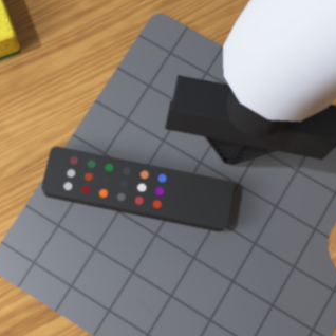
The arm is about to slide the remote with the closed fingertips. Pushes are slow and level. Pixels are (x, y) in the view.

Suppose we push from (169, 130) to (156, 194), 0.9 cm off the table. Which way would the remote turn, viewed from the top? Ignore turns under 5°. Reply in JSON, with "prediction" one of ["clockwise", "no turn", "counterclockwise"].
{"prediction": "clockwise"}

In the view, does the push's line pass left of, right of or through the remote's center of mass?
Right of it

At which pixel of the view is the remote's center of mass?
(137, 189)
